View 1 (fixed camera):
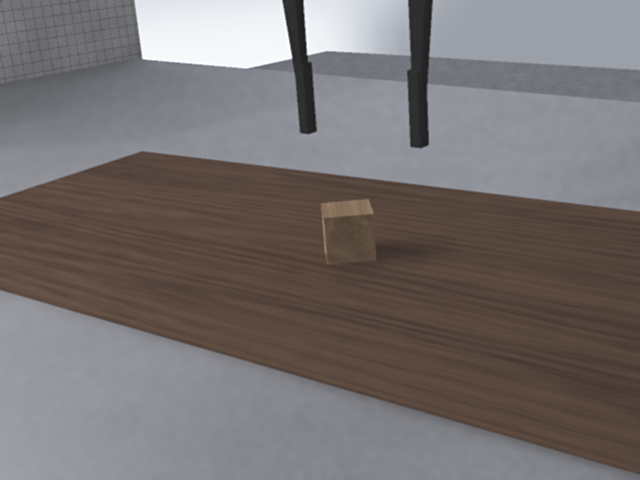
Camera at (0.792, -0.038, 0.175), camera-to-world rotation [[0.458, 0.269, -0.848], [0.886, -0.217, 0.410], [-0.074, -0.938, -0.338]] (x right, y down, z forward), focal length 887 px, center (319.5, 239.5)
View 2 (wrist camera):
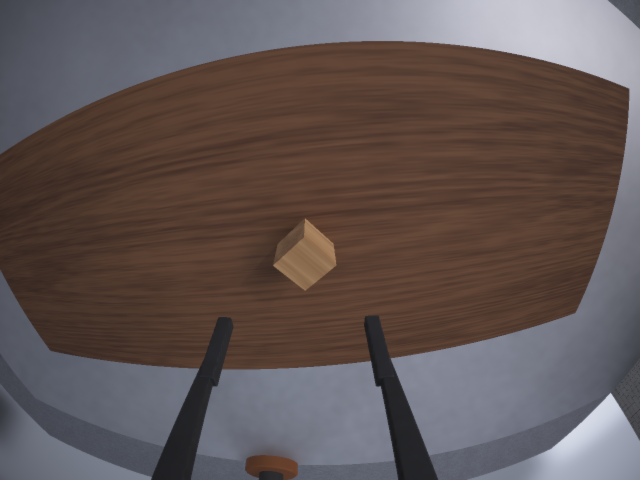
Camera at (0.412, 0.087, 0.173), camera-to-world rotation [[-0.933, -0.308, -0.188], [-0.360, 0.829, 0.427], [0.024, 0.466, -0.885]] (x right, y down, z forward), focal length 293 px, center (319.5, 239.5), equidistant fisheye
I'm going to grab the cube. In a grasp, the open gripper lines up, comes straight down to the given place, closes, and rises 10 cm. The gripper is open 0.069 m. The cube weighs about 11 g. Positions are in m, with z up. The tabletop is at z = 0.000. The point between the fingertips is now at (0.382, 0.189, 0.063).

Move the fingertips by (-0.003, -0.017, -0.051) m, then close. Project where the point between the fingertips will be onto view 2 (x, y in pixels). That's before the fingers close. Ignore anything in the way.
(313, 249)

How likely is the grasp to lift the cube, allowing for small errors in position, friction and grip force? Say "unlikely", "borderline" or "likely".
borderline
